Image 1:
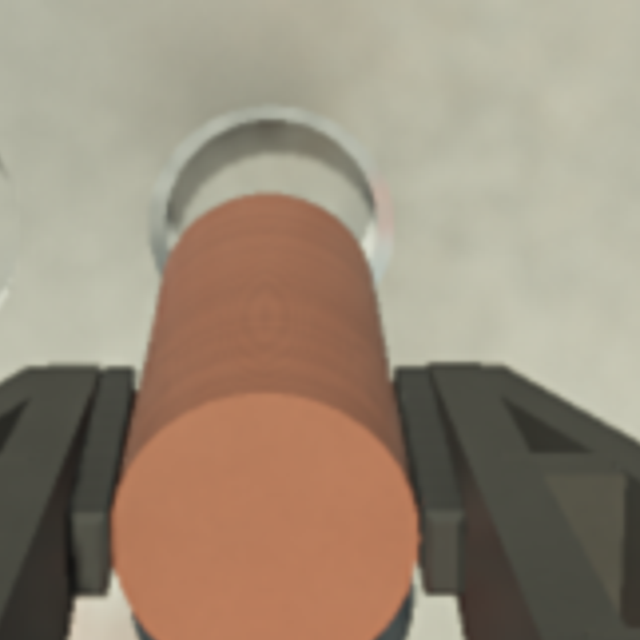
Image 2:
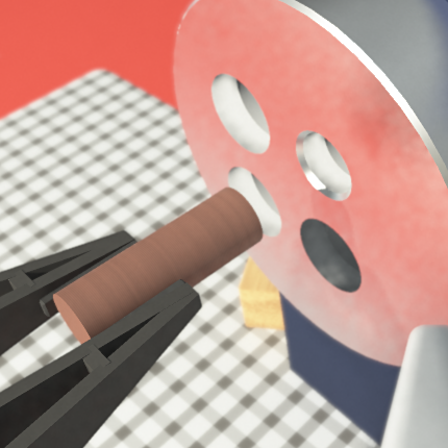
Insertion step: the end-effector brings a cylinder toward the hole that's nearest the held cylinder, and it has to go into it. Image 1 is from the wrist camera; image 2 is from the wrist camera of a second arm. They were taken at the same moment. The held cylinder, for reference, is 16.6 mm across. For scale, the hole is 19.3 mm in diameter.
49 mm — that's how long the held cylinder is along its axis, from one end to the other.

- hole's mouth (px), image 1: [271, 227]
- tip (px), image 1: [267, 298]
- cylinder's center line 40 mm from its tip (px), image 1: [265, 483]
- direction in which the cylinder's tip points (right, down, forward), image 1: [0.00, -0.24, 0.97]
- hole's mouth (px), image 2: [322, 166]
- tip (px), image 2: [241, 214]
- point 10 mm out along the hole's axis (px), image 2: [296, 183]
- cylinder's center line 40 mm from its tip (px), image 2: [107, 303]
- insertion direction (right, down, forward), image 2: [0.70, -0.49, 0.52]
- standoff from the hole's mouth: 28.5 mm
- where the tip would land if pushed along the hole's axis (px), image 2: [321, 162]
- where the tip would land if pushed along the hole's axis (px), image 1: [267, 213]

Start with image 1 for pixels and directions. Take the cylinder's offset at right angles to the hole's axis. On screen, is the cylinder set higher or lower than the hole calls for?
higher

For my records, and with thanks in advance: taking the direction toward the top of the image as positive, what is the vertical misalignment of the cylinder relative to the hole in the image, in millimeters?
+1.2 mm

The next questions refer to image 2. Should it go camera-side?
No.

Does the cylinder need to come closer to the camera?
No.
